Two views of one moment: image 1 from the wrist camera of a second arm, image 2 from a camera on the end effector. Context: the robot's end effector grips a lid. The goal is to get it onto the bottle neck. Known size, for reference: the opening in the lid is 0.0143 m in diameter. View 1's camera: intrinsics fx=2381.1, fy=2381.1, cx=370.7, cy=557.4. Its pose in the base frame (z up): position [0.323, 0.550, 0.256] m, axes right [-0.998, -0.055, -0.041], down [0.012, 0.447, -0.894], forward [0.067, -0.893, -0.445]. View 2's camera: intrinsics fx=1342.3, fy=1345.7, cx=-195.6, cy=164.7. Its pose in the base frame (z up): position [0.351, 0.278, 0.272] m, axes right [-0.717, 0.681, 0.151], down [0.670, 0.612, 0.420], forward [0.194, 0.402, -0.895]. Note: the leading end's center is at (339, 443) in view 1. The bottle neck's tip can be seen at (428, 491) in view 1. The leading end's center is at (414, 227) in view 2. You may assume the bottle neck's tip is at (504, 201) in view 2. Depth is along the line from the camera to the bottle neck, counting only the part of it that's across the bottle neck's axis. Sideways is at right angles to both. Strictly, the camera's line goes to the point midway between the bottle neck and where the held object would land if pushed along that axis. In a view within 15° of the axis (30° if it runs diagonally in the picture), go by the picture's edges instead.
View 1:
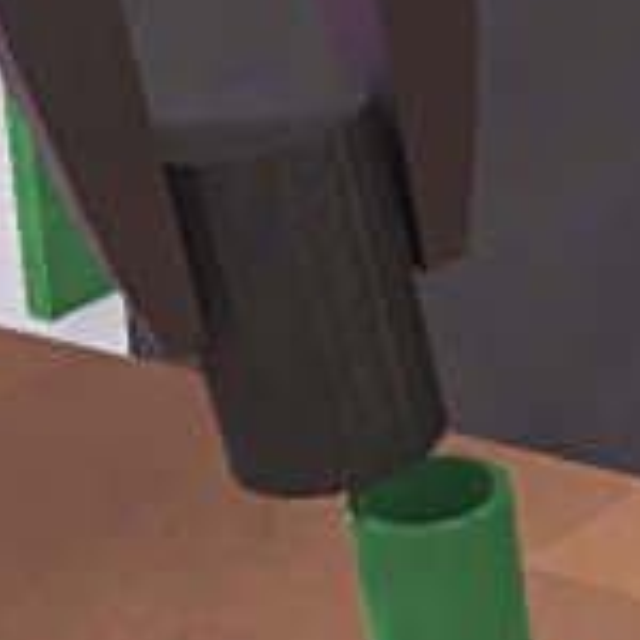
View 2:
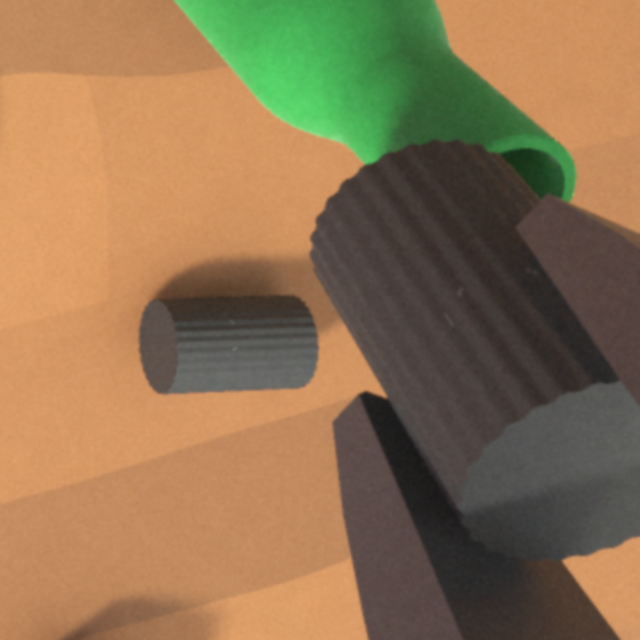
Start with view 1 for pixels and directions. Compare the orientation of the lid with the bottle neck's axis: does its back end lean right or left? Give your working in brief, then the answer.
Leading end at (339, 443)
20 mm back along its center line: (282, 225)
If it were straight, that would be at (302, 222)
The difference has a component of 20.1 px left
At about 12.48 px/mm, that's 20.1 / 12.48 = 1.6 mm
Its back end leans asin(1.6 / 20) = 5° that way, so its leading end points right
Answer: Left

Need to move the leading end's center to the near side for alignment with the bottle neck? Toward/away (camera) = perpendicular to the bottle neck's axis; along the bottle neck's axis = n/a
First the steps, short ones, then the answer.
View 1: leading end at (339, 443), bottle neck at (428, 491)
View 2: leading end at (414, 227), bottle neck at (504, 201)
Let g be the gap along the axis, d the offset away from view 1's camera, and s the offset to the right in view 1
s ≈ -6.8 mm
In view 1 it looks 5.0 mm out along the axis: 0.89 g + 0.46 d + 0.01 s = 5.0
In view 2 it looks -3.1 mm out along the axis: 0.73 g - 0.69 d - 0.01 s = -3.1
Solving: g = 2.1 mm, d = 6.9 mm
Answer: Yes
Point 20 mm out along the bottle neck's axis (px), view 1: (395, 265)
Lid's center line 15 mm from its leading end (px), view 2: (495, 340)
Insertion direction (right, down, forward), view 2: [-0.11, -0.51, 0.85]
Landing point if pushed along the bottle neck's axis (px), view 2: (402, 213)
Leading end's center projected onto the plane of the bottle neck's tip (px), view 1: (342, 466)
